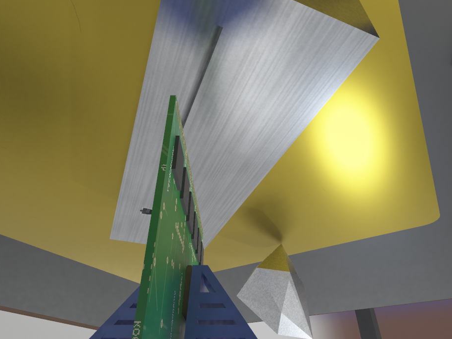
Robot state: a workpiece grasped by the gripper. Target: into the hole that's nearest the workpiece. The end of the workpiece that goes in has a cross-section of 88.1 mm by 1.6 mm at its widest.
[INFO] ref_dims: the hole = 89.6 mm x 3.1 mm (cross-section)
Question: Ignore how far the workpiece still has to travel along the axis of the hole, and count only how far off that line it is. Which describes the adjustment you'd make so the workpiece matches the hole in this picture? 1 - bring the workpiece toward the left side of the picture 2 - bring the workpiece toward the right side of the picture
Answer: 1
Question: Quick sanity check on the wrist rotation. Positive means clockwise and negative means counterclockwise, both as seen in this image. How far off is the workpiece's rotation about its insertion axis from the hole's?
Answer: -22°
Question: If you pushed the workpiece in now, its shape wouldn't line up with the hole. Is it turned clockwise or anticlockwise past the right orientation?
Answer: It's turned anticlockwise past it.
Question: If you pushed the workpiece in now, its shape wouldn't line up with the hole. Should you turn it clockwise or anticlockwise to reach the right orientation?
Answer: Turn it clockwise.
